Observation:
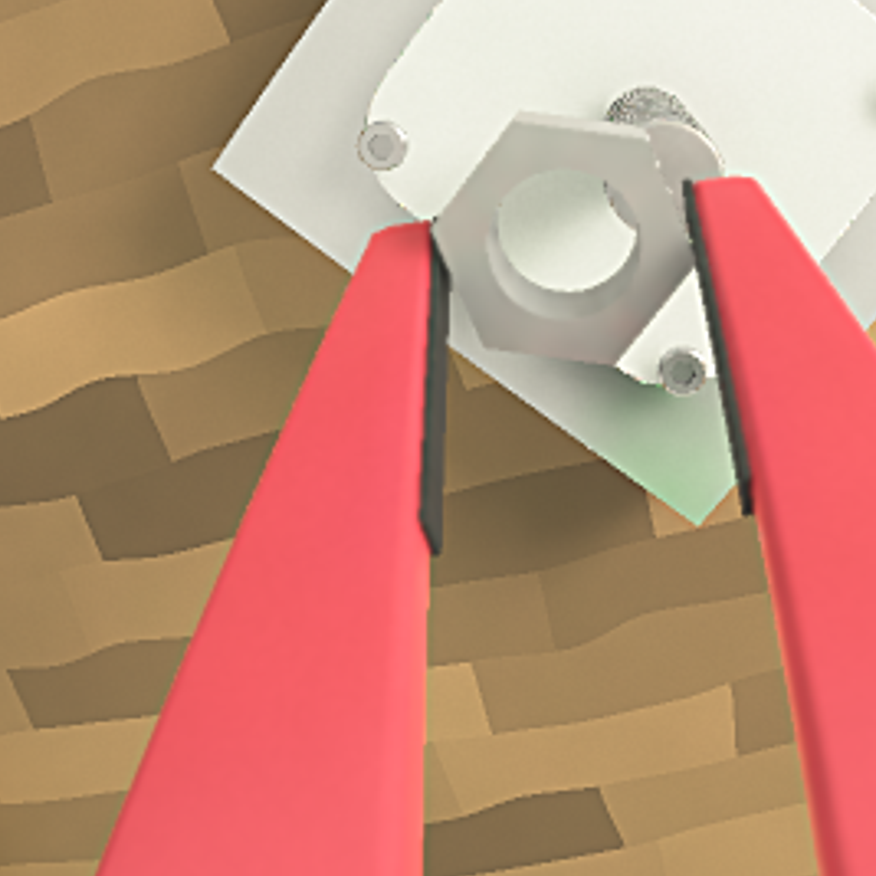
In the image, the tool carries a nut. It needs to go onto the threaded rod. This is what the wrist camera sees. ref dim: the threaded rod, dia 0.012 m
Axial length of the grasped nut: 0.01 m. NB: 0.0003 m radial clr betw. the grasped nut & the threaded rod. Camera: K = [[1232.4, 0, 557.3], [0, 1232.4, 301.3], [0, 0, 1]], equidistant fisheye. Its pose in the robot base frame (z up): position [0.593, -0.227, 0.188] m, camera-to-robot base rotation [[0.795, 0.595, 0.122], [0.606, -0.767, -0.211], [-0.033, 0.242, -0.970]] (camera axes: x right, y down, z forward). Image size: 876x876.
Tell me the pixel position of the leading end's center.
[567, 223]
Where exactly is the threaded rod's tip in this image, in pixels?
[665, 180]
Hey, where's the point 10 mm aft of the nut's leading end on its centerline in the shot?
[564, 245]
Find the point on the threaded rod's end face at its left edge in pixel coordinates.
[605, 180]
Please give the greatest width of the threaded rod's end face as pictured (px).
120
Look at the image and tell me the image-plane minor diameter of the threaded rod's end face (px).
117
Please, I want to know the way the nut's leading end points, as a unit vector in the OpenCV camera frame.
[0.03, -0.24, 0.97]
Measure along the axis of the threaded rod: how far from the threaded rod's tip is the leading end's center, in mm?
Hard to tell when looking along the axis: about 5 to 17 mm. A look from the side would help.
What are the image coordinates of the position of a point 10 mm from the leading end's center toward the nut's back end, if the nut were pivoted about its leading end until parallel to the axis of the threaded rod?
[564, 245]
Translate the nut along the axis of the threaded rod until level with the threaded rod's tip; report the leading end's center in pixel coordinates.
[569, 208]
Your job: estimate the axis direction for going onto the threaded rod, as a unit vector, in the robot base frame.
[0.00, 0.00, -1.00]
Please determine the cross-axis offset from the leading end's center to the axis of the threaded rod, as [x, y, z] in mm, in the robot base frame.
[5.6, 7.8, 0.0]
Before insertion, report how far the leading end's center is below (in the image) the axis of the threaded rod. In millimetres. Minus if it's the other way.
3
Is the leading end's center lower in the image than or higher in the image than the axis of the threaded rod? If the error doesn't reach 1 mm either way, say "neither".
lower
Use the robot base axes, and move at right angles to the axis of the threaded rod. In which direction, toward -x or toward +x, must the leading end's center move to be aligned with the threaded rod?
+x
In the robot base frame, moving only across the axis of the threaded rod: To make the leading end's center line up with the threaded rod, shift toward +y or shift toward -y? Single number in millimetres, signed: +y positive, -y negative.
8
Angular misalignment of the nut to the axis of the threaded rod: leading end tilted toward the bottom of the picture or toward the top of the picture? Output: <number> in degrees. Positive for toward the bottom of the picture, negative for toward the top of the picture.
0
